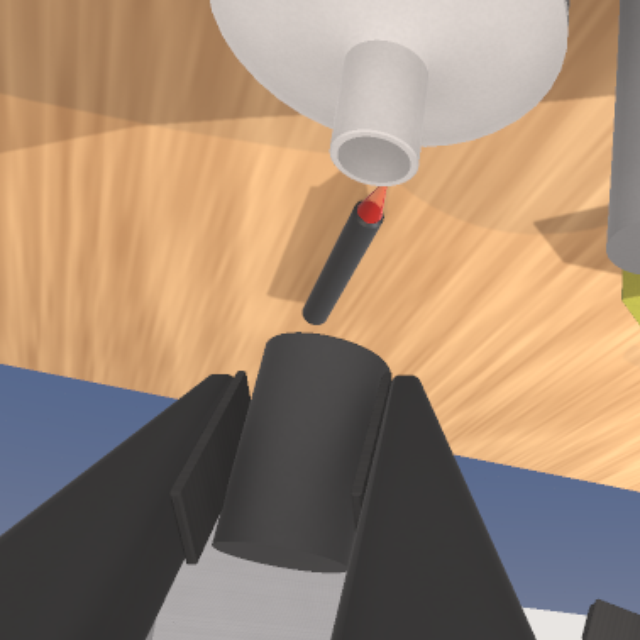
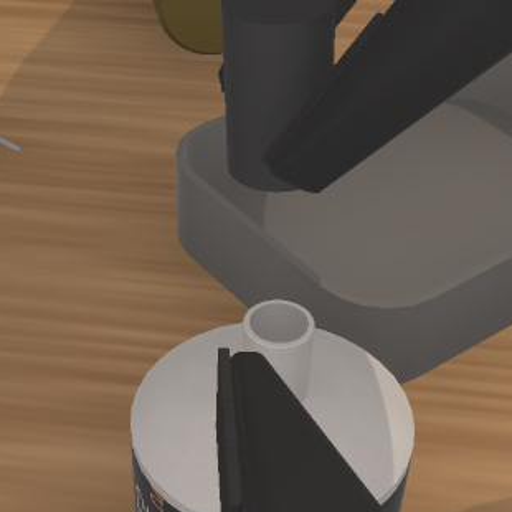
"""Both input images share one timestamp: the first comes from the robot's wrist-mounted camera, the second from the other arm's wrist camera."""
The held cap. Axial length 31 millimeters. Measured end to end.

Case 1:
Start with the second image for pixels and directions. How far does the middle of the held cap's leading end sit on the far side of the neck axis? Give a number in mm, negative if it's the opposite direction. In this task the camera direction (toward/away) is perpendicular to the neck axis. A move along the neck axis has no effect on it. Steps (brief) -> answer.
The second image: leading end at (279, 165), neck at (278, 322)
The first image: leading end at (329, 359), neck at (374, 160)
Let g be the gap along the axis, d the offset away from the second image's camera, and s the offset to the right in the second image
s ≈ -2.0 mm
In the second image it looks 28.6 mm out along the axis: 0.74 g + 0.67 d = 28.6
In the first image it looks -2.6 mm across the axis (right is positive): -0.98 d + 0.17 s = -2.6
Solving: g = 36.6 mm, d = 2.3 mm
Answer: 2.3
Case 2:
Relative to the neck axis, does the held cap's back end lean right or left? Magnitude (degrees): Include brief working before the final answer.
Leading end at (279, 165)
30 mm back along its center line: (278, 5)
If it were straight, that would be at (288, 11)
The difference has a component of 11.0 px left
At about 6.07 px/mm, that's 11.0 / 6.07 = 1.8 mm
Its back end leans asin(1.8 / 30) = 3° that way, so its leading end points right
Answer: Left, 3°
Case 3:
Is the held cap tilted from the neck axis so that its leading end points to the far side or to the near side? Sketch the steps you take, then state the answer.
If it were straight, the held cap would be seen about 56° from end-on
It's seen about 60° from end-on
Its back end leans 60 - 56 = 4° to the far side, so its leading end points to the near side
Answer: Near side
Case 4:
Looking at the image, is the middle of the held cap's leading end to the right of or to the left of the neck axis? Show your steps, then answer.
Leading end at (279, 165), neck at (278, 322)
Gap along the axis ≈ 36.5 mm
Pushed straight on, it lands at (269, 314)
Its miss has a component of 9.8 px left
Scale that way ≈ 4.86 px/mm
Offset = 9.8 / 4.86 = 2.0 mm
Answer: Left
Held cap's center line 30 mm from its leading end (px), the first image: (282, 552)
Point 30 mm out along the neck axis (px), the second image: (287, 203)
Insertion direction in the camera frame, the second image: [-0.01, 0.70, 0.72]
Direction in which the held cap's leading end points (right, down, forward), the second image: [0.04, 0.75, 0.66]
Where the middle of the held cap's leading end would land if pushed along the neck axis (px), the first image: (357, 163)
